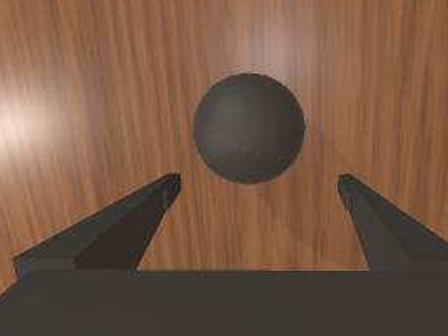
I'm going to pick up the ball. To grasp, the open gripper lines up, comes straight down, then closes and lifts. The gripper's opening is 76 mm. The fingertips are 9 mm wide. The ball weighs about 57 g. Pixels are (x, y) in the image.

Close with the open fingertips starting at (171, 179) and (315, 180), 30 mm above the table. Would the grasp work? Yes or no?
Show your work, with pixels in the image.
Way in: clear.
The fingers overlap it by 14 mm from their tips.
They meet a corner or a slope.
That's too steep for friction to hold.
Answer: No
